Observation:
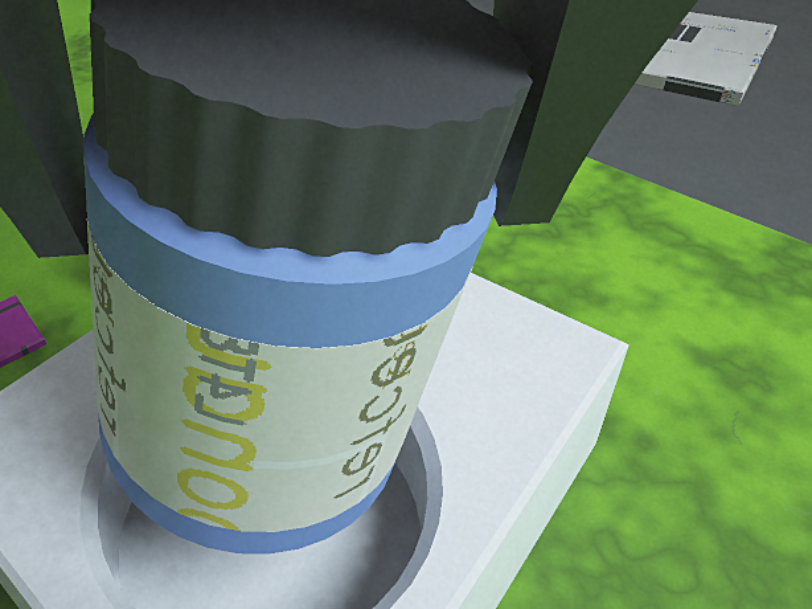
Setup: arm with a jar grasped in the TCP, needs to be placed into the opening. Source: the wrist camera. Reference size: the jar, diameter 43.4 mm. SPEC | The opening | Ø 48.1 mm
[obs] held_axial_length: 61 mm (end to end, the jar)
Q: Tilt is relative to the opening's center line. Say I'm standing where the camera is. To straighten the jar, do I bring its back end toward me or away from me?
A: Away
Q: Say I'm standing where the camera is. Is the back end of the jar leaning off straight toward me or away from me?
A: Toward
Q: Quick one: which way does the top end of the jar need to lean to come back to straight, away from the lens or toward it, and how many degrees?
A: Away from the lens, 3°
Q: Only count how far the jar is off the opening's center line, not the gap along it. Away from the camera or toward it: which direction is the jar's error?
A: Away from the camera.
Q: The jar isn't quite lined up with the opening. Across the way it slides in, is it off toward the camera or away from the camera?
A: away
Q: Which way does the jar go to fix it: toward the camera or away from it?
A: Toward the camera, 5.4 mm.
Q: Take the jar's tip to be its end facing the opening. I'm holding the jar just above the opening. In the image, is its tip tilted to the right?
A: No
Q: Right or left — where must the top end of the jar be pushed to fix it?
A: It must be pushed to the left.
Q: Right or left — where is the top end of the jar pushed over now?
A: It is pushed over to the right.
